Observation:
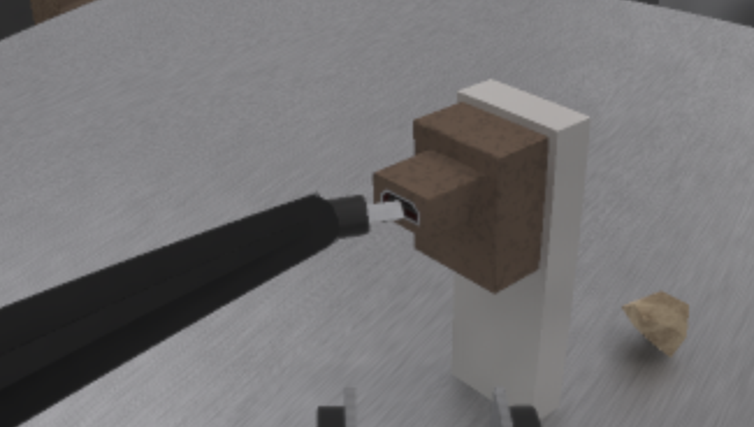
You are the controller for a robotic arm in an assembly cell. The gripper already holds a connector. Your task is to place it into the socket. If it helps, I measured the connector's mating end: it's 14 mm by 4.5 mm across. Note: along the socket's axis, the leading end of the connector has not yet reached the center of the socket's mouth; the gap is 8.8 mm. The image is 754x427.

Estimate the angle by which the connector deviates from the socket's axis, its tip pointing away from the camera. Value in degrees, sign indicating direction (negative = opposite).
-25
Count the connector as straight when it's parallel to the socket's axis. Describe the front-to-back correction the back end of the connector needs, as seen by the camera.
Leaning toward the camera
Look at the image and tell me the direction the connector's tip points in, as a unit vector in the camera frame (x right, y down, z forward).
[0.98, -0.16, 0.09]
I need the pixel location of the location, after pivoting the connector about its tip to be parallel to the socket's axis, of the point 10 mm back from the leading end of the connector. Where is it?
(368, 224)
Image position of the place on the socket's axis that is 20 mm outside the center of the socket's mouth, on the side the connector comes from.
(342, 231)
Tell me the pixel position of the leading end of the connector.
(398, 210)
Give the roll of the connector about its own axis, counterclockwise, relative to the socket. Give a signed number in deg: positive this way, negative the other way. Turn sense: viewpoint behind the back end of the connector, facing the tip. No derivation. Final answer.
33
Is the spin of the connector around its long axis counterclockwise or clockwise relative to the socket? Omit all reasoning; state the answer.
Counterclockwise
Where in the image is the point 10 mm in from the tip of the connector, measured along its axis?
(359, 216)
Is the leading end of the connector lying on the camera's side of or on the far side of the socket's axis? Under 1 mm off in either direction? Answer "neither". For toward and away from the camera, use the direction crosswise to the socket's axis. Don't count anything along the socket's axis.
Camera's side
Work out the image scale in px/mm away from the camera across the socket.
2.2
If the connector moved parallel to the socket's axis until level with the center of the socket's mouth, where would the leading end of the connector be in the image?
(423, 199)
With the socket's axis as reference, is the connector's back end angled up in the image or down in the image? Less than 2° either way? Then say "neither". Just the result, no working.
Up
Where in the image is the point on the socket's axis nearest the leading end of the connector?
(375, 216)
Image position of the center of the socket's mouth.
(400, 205)
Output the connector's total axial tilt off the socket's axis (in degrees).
30°
